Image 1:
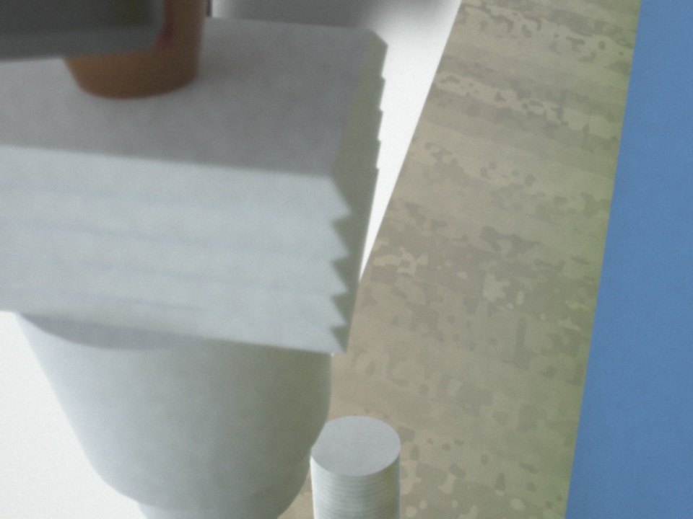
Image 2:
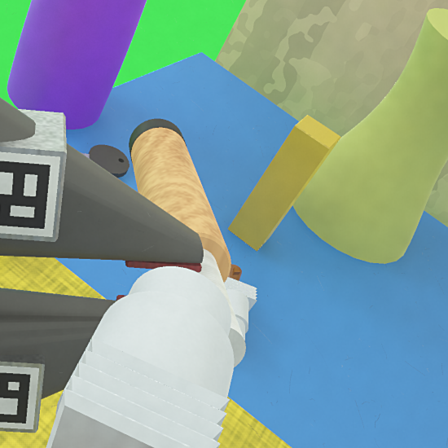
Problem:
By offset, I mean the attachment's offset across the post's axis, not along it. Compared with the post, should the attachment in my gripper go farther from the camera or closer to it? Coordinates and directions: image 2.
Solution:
It should go farther from the camera.
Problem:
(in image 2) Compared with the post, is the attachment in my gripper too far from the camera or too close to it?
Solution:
It's too close to the camera.
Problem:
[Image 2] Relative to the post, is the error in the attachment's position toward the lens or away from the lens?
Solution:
Toward the lens
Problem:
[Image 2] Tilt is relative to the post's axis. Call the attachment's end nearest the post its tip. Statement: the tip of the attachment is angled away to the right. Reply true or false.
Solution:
true
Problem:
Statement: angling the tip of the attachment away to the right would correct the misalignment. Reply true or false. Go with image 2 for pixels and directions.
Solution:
false
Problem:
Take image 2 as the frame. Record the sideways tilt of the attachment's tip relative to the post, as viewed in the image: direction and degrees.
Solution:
Right, 20°
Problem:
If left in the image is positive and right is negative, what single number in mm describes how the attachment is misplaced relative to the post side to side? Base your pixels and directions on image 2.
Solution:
+4.2 mm
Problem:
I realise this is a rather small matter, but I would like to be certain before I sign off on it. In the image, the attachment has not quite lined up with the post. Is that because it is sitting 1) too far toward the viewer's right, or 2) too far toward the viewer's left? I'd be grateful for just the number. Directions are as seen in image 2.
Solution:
2
